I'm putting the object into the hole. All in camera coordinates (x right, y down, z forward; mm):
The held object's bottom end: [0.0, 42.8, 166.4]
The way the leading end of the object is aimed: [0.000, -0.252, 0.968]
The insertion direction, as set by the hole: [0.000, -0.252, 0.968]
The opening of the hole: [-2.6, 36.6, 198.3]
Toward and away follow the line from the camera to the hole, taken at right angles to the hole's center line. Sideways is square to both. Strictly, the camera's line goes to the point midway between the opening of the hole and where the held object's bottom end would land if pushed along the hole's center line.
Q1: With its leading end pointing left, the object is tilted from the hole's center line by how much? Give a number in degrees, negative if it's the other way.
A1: 0
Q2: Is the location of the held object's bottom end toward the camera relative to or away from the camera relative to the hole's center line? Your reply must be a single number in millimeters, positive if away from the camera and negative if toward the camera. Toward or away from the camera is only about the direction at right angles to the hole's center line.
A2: -2.1
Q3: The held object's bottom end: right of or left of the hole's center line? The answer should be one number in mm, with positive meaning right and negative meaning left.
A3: 2.6
